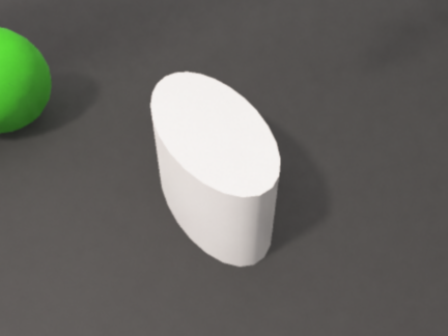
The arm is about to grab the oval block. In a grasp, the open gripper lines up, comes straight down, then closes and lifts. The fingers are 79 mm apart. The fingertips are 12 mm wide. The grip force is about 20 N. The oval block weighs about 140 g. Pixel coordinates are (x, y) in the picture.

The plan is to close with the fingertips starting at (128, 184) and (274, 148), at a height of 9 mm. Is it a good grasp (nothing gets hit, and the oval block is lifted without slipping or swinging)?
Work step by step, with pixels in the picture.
Way in: clear.
The fingers overlap it by 34 mm from their tips.
Width at the pads: 45 mm
Once gripped, the pads press on it head-on.
Weight: about 140 g
Center of mass: (210, 159), 10 mm horizontally from the middle of where it's gripped
The pads can hold that.
Answer: Yes.
